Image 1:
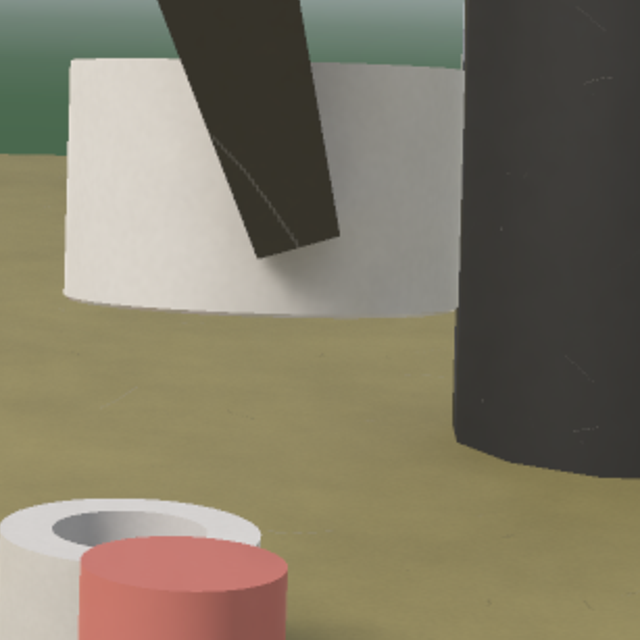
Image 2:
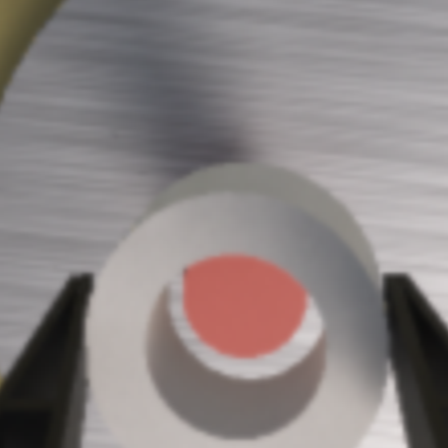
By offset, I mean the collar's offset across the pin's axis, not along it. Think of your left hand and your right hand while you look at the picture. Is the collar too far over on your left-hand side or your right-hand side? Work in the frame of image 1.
It's too far over on the right-hand side.
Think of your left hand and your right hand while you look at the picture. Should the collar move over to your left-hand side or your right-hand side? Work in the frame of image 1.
It should move over to the left-hand side.
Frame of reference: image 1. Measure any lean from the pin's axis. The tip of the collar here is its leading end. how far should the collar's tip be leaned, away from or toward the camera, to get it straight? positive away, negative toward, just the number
+5.5°
